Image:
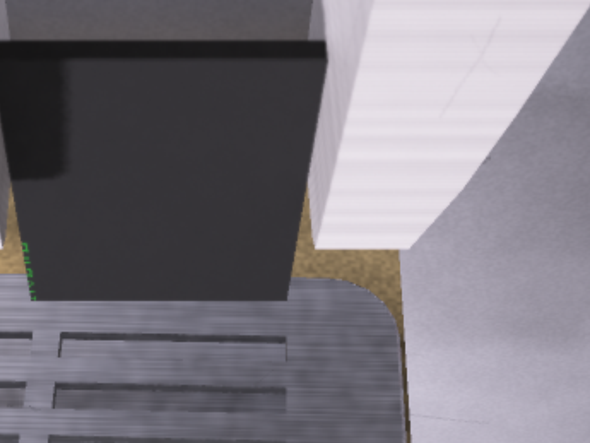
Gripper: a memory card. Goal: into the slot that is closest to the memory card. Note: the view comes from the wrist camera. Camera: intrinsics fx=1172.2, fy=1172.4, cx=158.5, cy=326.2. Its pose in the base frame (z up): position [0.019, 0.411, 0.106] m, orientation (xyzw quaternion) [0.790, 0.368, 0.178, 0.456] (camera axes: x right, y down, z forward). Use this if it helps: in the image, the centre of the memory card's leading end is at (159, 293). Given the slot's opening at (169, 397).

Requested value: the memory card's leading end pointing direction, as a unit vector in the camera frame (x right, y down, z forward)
[0.00, 0.52, 0.85]
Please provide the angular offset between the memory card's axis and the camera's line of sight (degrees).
32.9
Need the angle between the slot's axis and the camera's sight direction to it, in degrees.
28.2
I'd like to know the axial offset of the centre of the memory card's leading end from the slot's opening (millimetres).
18.8
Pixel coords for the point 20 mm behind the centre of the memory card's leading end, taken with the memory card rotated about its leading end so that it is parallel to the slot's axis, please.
(145, 156)
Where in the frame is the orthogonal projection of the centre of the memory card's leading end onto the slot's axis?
(159, 303)
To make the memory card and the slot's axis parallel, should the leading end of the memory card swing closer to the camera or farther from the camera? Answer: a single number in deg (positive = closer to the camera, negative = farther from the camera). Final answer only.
0.6
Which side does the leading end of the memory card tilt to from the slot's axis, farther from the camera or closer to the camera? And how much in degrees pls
0.6° farther
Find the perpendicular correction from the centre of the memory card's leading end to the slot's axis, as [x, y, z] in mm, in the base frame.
[0.1, 0.1, 1.1]
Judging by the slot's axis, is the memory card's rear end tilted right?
yes
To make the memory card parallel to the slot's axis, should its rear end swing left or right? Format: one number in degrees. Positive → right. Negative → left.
-3.2
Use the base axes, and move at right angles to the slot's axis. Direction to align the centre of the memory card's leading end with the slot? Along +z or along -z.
+z
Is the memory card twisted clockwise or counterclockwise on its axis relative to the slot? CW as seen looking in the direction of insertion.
counterclockwise
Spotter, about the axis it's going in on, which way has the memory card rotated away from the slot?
Counterclockwise
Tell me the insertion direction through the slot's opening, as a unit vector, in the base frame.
[0.78, -0.62, 0.00]
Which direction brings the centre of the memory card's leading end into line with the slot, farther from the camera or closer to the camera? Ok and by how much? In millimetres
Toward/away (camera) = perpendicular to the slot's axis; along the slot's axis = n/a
1.1 mm closer
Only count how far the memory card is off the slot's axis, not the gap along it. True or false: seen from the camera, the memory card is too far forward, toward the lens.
False
